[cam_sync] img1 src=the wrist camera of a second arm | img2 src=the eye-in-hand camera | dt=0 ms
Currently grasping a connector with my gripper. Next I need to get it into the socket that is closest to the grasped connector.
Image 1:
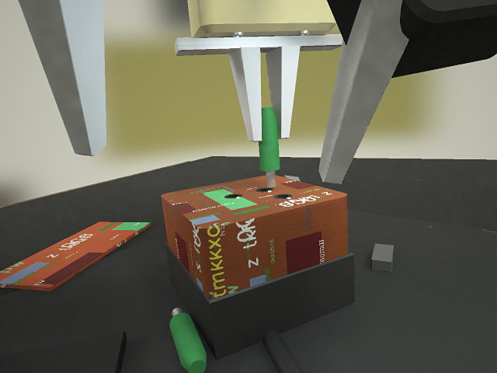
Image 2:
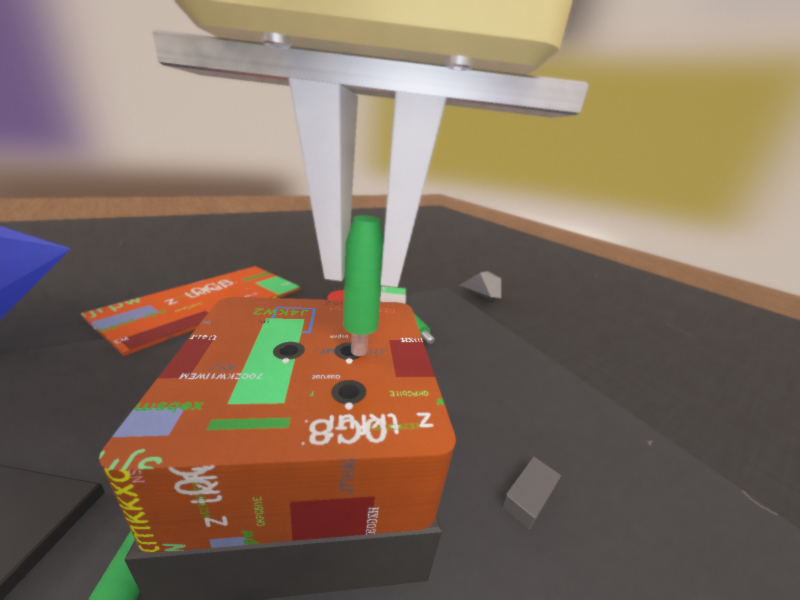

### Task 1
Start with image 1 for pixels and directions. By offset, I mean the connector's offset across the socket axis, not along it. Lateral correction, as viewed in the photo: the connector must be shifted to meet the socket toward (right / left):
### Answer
Left

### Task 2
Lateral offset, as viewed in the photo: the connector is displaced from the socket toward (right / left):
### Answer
Right
